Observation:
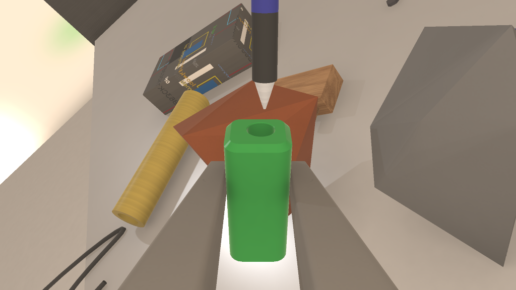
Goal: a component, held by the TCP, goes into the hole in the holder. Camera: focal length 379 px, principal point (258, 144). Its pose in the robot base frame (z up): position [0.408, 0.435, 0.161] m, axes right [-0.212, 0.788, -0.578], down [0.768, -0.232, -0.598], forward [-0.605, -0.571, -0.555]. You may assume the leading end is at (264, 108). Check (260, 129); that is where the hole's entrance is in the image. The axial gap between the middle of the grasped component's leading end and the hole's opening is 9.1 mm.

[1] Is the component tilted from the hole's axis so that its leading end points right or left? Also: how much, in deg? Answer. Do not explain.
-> Right, 0.4 degrees
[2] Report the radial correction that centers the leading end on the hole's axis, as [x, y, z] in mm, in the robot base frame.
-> [-2.3, -1.9, 0.2]
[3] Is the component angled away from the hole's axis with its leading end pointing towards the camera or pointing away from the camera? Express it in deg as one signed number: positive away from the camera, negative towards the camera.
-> -6.1
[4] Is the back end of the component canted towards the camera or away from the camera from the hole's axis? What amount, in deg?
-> Away, 6.1 degrees
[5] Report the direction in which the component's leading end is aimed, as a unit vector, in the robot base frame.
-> [0.42, -0.46, -0.78]
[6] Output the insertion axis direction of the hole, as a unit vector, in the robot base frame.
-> [0.33, -0.50, -0.80]
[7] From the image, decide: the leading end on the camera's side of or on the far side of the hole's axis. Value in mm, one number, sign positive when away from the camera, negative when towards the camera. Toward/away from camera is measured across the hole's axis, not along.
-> -2.7
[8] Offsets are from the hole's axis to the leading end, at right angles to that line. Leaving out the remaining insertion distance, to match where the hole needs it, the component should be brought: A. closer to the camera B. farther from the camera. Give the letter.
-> B
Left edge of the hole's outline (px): (247, 129)
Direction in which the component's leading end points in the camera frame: [0.00, 0.90, 0.44]
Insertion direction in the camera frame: [0.00, 0.85, 0.53]
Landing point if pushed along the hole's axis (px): (264, 133)
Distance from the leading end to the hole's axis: 3.0 mm
